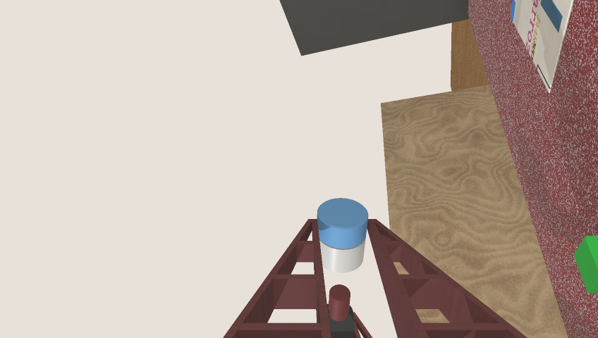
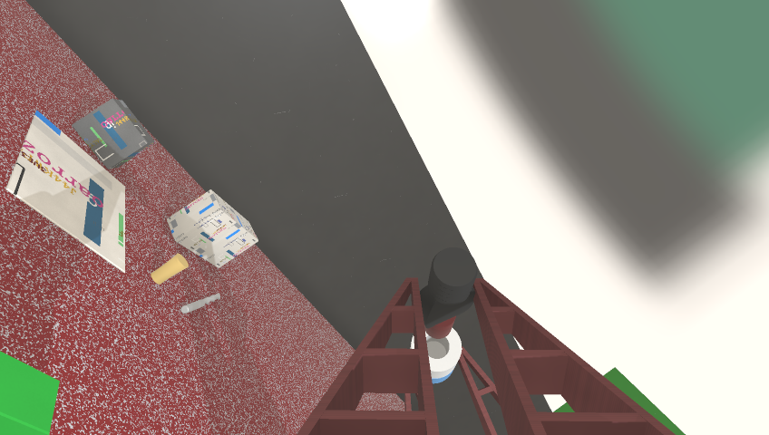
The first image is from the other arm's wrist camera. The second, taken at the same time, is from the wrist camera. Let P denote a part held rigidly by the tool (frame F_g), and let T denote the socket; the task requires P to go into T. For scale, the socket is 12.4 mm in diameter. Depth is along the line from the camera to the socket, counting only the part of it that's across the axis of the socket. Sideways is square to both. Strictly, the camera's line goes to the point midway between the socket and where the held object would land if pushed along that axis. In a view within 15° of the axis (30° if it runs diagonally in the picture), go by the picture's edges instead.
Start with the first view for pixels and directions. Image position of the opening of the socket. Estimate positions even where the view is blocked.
(339, 255)
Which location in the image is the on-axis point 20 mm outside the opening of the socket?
(337, 282)
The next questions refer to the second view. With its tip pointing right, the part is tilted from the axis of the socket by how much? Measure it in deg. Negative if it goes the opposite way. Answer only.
0
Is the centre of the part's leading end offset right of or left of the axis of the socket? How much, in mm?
2.2 mm left
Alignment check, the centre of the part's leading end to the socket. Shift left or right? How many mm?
2.2 mm right
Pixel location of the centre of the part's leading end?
(437, 325)
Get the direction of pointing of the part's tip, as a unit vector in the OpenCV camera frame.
[0.01, 0.51, 0.86]
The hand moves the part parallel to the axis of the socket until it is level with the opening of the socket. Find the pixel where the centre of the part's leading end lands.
(431, 344)
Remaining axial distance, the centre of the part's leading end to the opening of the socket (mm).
29.1 mm
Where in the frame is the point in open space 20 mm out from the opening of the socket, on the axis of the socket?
(440, 333)
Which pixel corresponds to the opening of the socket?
(436, 345)
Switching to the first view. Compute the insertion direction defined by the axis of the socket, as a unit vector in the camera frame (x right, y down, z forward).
[0.00, -0.86, -0.51]
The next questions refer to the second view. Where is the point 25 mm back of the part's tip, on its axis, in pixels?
(443, 304)
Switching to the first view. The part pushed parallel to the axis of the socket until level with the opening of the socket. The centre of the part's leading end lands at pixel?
(342, 253)
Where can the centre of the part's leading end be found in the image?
(339, 292)
